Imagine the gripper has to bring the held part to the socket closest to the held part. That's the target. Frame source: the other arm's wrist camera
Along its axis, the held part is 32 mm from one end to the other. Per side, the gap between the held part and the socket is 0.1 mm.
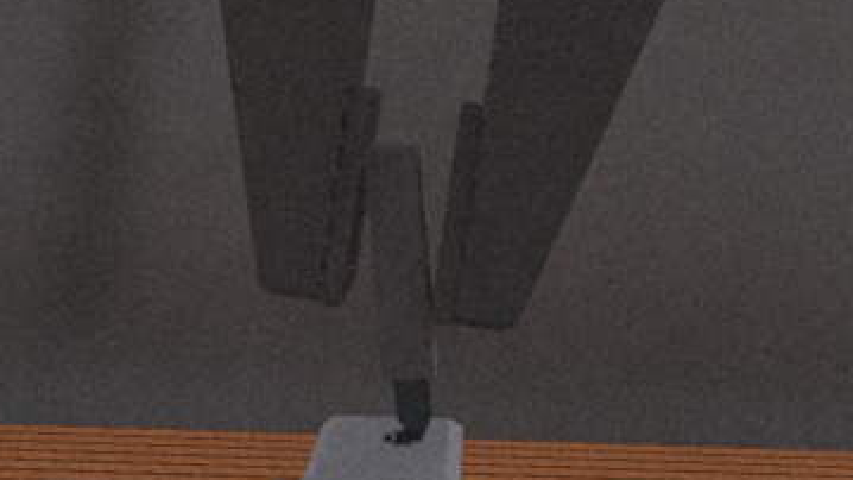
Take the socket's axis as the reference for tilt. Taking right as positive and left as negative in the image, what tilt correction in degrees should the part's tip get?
-5°
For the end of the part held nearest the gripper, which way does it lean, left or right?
left
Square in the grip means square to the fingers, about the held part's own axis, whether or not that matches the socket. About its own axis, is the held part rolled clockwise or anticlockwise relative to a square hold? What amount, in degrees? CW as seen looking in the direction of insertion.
Hard to tell from this view: somewhere between 21 degrees clockwise and 11 degrees anticlockwise. I'd look again from closer, or from another side.
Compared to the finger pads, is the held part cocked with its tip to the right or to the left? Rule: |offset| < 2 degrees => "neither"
right
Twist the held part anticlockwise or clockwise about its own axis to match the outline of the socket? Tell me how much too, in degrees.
Hard to tell from this view: probably between 5 degrees clockwise and 26 degrees anticlockwise. A closer look or another angle would help.
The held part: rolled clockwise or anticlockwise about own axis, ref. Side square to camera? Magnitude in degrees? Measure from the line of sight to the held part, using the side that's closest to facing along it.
Can't tell exactly from this view: probably between 29 degrees clockwise and 2 degrees anticlockwise. A closer look or another angle would help.
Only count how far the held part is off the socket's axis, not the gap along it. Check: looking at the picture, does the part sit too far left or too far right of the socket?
Too far right
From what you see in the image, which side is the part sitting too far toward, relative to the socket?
The right
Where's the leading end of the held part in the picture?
(416, 435)
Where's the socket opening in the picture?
(402, 438)
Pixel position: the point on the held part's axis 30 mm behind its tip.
(392, 157)
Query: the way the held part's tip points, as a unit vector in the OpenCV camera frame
[0.09, 0.99, 0.06]
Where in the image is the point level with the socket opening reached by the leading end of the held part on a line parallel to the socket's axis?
(416, 437)
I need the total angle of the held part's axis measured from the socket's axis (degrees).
5 degrees
